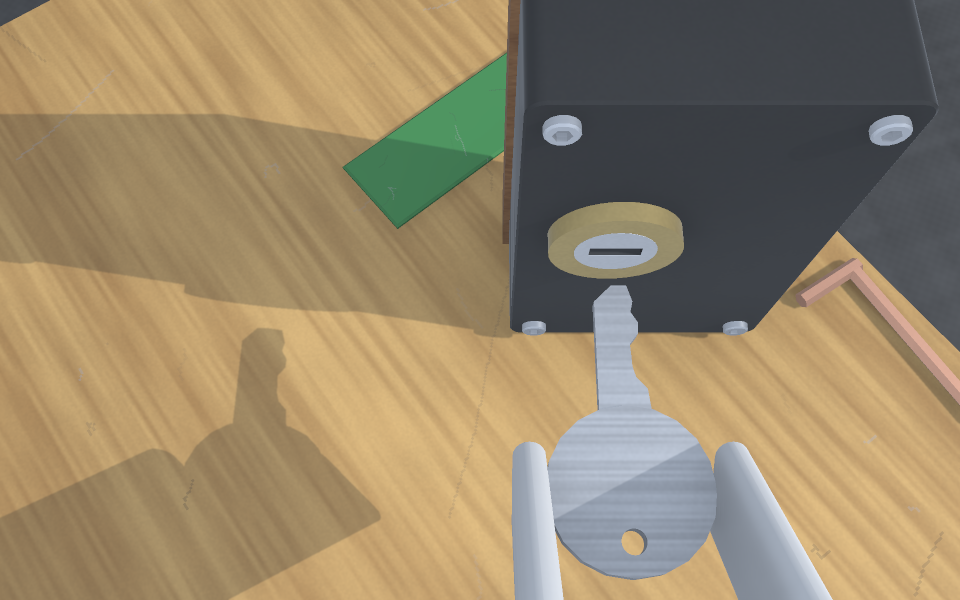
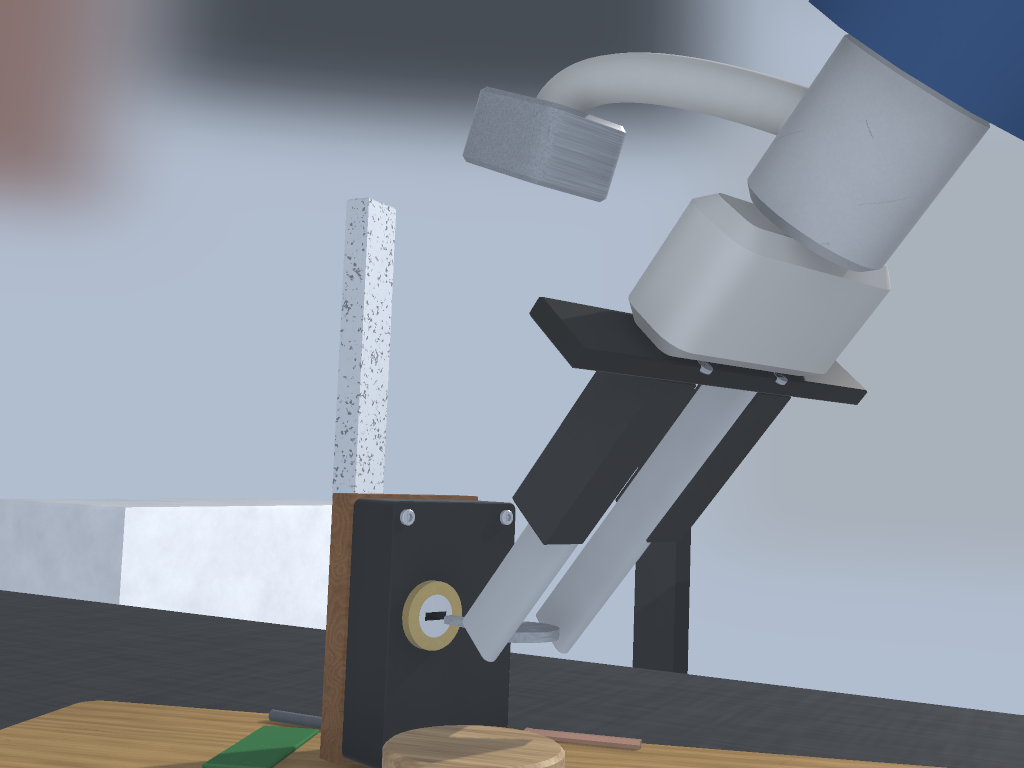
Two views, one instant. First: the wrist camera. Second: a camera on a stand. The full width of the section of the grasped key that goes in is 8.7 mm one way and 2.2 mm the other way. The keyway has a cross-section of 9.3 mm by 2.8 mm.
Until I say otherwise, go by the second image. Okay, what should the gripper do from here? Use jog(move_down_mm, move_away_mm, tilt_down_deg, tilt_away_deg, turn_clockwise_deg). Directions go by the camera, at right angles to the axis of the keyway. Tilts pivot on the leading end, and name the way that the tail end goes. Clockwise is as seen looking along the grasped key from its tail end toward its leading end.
jog(-0.1, 0.0, 0, 0, 0)
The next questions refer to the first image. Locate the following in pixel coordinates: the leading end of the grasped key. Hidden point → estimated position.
[617, 287]
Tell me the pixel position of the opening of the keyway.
[615, 251]
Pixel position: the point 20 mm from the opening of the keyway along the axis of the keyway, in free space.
[621, 359]
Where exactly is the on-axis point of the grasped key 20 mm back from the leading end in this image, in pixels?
[624, 399]
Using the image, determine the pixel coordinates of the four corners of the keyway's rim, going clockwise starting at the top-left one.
[589, 248], [643, 248], [640, 255], [588, 255]
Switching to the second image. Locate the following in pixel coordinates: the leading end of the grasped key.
[448, 618]
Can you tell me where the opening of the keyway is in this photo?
[435, 616]
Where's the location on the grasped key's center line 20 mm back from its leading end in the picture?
[486, 625]
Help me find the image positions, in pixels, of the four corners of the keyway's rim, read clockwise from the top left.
[425, 612], [446, 611], [445, 619], [425, 620]
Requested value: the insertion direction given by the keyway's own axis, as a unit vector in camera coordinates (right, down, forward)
[-0.68, 0.03, 0.74]
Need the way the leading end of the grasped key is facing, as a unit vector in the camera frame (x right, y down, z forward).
[-0.68, 0.03, 0.74]
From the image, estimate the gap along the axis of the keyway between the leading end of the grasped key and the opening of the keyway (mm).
6.9
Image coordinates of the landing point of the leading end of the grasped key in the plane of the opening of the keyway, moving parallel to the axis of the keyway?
[435, 616]
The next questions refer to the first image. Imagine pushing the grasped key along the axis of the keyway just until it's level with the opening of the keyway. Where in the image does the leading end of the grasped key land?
[615, 251]
